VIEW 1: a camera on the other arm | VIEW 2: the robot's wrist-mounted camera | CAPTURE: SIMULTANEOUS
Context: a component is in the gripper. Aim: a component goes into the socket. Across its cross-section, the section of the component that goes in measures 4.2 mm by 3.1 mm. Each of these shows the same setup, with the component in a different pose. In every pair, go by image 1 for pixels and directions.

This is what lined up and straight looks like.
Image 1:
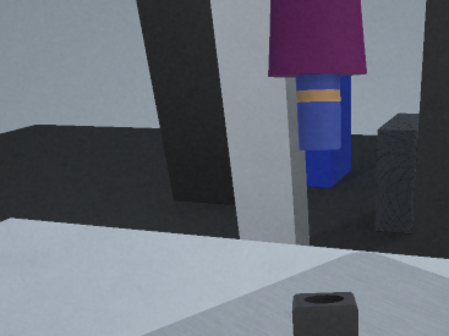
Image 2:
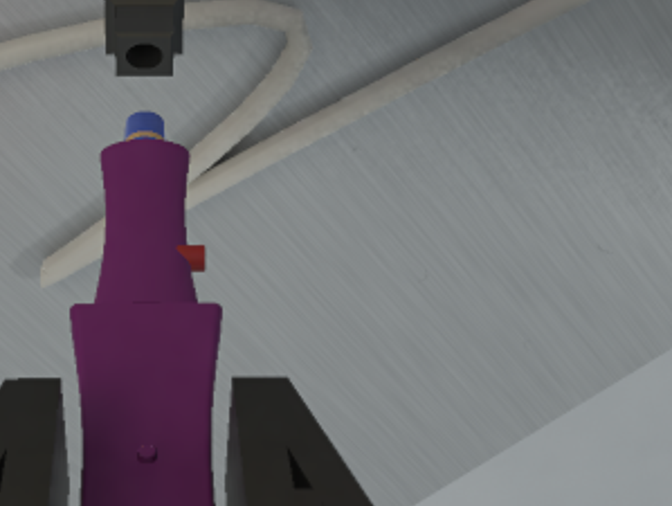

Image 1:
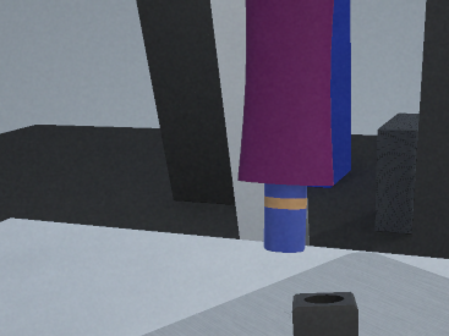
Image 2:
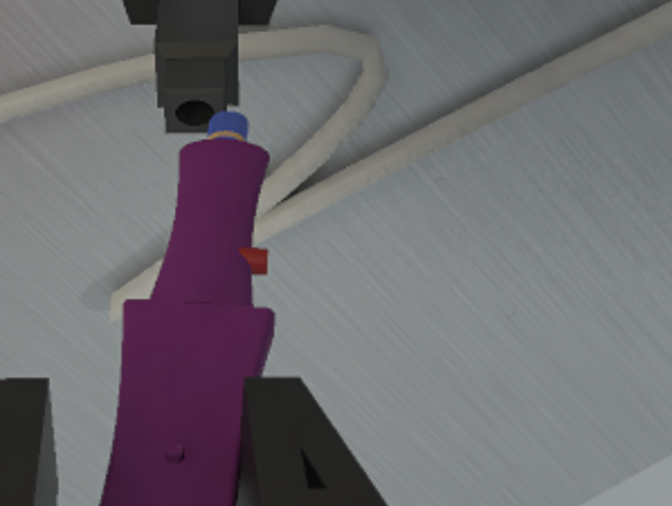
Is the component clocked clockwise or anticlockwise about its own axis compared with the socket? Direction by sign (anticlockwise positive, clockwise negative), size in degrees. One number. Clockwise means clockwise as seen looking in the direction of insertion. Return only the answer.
-1
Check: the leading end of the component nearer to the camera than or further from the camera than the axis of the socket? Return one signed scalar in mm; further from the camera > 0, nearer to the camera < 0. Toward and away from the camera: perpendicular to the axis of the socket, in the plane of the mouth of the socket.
-2.3
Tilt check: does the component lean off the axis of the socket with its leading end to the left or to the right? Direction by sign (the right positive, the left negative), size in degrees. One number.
-5
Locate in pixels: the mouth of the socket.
[324, 299]
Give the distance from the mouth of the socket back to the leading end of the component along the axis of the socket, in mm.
6.1 mm

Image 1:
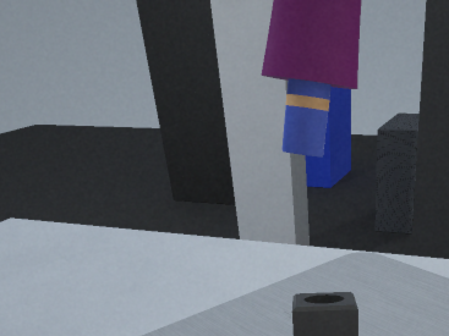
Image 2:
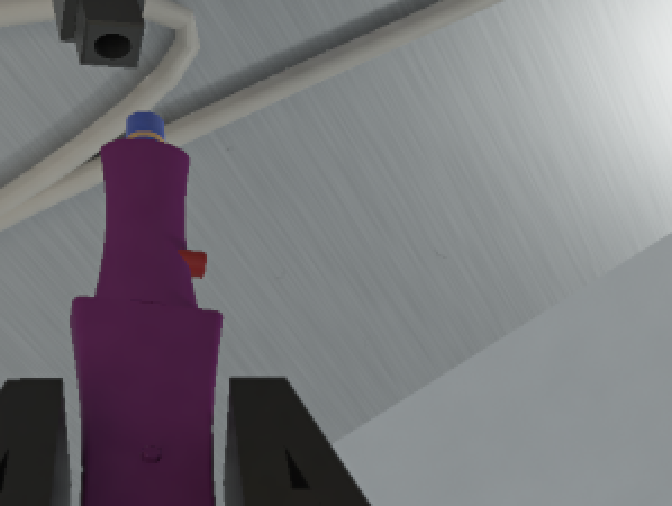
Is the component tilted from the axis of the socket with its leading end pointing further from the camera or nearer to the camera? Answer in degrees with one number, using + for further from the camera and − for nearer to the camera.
0
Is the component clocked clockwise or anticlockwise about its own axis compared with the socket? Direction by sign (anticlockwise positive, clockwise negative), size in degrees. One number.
+1
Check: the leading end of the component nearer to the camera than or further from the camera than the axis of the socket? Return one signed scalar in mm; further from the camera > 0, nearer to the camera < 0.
+1.1
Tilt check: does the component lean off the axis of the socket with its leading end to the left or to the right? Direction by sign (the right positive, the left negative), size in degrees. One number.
-9
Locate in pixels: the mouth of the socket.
[324, 299]
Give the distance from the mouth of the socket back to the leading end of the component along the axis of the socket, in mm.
15.0 mm

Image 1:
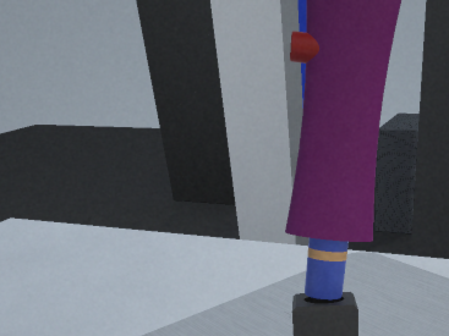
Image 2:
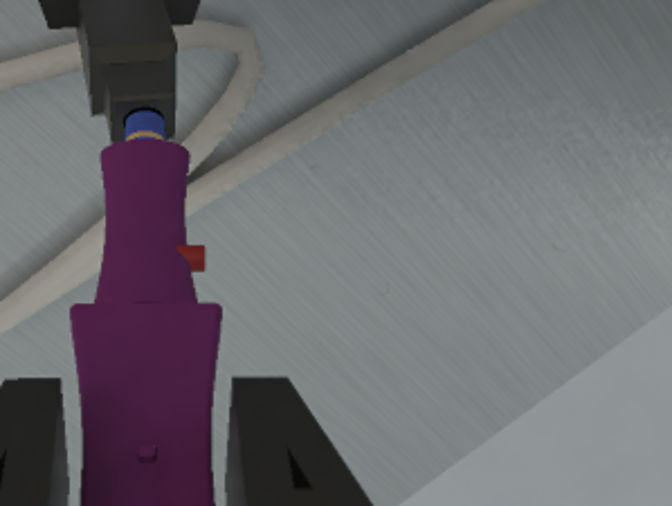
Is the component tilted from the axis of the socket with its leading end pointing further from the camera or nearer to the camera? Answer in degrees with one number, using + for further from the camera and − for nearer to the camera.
+1
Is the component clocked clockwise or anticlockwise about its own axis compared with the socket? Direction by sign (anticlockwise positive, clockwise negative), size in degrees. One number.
0
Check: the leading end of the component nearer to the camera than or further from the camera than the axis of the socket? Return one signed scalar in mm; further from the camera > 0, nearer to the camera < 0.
0.0
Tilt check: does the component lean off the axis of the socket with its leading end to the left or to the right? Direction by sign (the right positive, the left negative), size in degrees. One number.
-7
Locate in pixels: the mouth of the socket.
[324, 299]
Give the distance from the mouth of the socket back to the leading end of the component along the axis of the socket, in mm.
0.4 mm

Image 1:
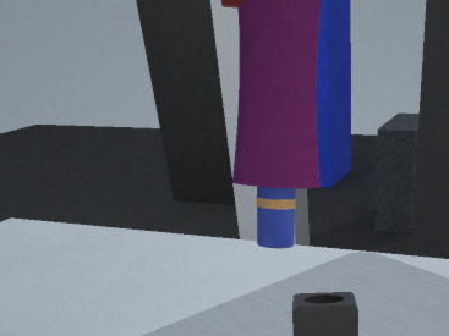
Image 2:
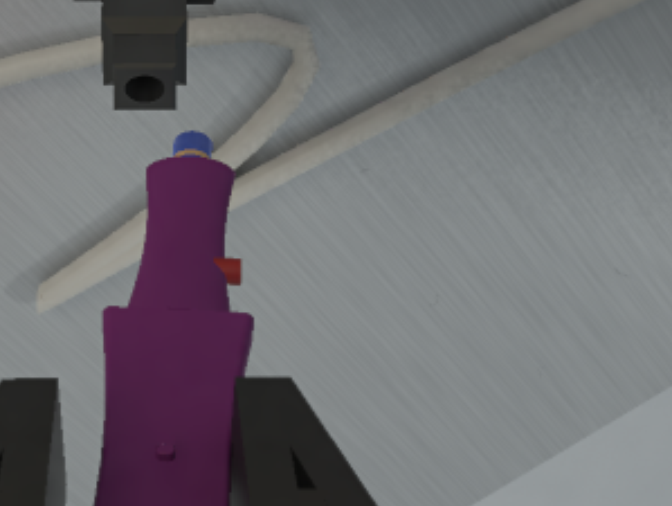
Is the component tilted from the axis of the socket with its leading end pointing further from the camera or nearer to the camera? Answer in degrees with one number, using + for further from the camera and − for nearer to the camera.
+3
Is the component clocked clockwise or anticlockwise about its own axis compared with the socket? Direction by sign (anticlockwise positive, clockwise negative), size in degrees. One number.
0
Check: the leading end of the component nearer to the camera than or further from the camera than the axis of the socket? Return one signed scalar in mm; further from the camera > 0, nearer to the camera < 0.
+3.8
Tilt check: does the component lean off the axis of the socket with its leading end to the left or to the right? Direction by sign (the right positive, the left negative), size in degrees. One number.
-5
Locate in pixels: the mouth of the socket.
[324, 299]
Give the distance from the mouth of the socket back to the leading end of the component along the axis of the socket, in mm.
5.4 mm

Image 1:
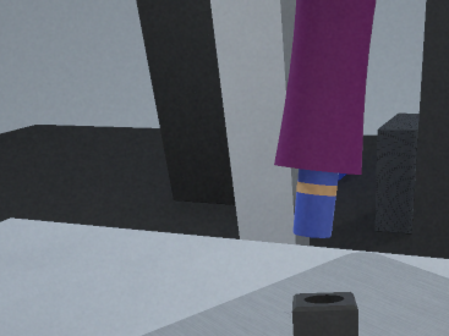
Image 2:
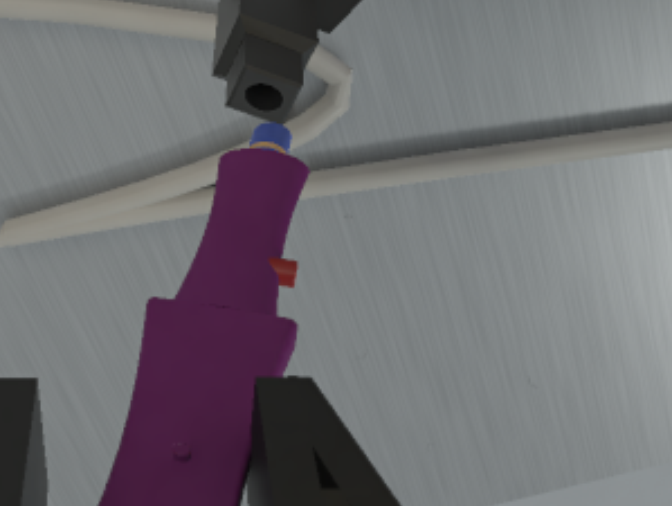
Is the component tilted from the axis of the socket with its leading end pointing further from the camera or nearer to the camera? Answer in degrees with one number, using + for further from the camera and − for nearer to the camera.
-1
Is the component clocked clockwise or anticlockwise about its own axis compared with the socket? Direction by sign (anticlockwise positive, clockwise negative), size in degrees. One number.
+19
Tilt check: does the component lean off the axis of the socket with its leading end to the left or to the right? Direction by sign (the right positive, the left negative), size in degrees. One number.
-8
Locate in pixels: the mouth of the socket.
[324, 299]
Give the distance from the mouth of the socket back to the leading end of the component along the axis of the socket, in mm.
7.0 mm
